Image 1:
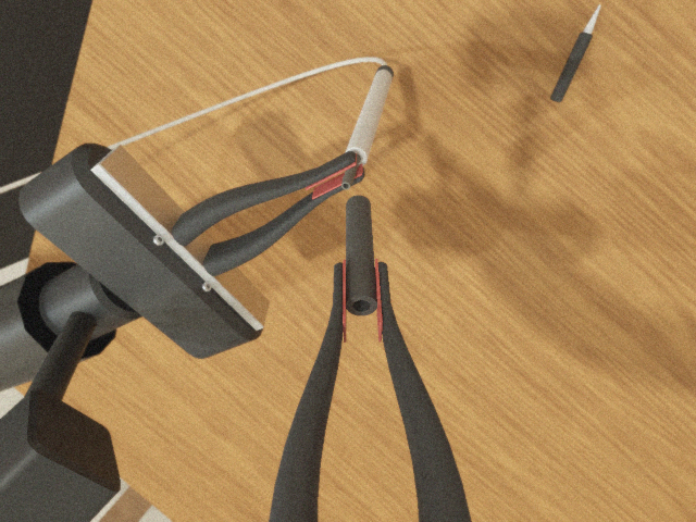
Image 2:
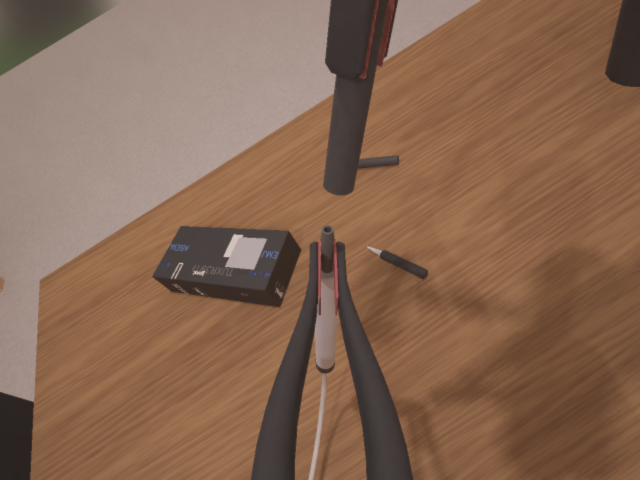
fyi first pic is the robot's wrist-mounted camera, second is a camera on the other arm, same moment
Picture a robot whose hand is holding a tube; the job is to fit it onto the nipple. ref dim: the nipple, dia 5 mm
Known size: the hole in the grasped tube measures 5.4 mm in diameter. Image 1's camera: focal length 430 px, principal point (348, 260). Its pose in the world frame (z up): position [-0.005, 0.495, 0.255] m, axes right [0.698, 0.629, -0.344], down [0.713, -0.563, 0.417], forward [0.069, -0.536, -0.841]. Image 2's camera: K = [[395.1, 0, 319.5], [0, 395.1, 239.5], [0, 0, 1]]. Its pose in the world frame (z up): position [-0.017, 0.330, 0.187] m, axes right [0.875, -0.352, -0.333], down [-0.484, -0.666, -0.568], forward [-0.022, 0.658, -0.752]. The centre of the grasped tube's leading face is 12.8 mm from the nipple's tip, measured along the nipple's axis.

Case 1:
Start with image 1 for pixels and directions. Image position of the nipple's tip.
(345, 186)

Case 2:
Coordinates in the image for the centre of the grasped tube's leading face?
(358, 204)

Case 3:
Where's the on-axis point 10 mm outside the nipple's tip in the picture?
(341, 199)

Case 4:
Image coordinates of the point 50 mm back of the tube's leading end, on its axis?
(361, 301)

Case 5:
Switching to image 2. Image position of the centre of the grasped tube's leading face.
(338, 186)

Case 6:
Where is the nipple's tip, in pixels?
(327, 229)

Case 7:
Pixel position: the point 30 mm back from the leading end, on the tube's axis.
(352, 91)

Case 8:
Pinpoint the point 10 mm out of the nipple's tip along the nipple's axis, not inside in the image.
(328, 209)

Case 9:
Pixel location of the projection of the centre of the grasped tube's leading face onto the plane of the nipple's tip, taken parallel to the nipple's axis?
(337, 213)

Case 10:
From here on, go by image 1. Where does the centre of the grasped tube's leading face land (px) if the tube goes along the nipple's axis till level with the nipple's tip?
(363, 186)

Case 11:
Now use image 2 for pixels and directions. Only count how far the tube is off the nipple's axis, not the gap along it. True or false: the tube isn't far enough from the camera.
False

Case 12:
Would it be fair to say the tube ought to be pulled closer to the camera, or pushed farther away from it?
pulled

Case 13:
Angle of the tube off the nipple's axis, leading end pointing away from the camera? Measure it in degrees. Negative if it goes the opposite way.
-10

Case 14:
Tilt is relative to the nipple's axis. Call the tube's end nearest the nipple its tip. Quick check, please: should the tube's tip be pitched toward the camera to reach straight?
No

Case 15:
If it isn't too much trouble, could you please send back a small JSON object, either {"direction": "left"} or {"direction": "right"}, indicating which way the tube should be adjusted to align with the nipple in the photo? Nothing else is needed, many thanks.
{"direction": "left"}

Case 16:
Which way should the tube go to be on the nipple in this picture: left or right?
left

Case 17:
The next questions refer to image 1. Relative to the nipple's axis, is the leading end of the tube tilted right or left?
left
